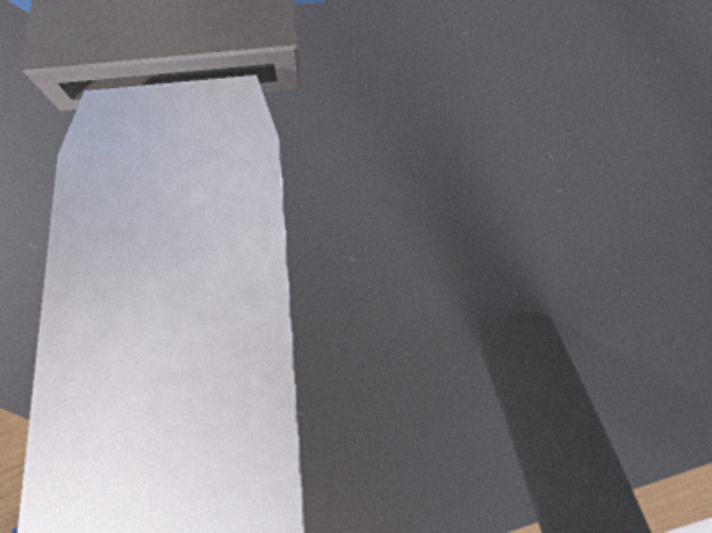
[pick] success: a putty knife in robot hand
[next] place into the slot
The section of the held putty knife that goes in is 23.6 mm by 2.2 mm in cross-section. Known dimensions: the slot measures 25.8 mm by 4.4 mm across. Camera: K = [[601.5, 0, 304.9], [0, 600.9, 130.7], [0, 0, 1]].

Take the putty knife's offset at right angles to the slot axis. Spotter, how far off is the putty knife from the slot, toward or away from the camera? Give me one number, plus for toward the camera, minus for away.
+3.9 mm
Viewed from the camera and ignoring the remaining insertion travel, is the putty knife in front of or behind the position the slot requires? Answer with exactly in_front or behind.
in_front
